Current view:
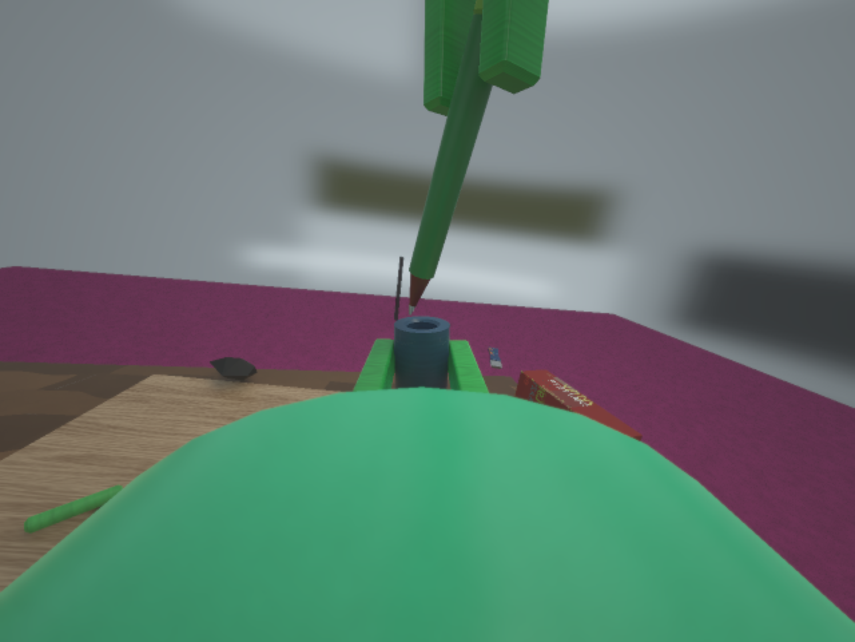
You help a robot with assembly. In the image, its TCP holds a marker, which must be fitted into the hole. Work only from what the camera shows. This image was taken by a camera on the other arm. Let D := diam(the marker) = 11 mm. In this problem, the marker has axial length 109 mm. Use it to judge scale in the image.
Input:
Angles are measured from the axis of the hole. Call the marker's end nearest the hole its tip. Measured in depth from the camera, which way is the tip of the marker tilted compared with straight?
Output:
Away from the camera
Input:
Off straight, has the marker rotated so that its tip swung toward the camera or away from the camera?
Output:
Away from the camera
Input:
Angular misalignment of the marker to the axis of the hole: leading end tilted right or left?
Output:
Left
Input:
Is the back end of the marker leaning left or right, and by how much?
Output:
Right, 13.4°
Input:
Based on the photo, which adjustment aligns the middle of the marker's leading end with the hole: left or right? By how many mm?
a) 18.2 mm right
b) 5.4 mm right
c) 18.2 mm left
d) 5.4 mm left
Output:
b
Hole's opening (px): (422, 323)
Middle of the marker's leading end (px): (410, 314)
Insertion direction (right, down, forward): [-0.02, 0.96, 0.29]
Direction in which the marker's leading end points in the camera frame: [-0.26, 0.81, 0.53]
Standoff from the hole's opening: 3.1 mm
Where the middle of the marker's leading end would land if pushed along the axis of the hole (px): (410, 320)
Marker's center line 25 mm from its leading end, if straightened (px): (410, 258)
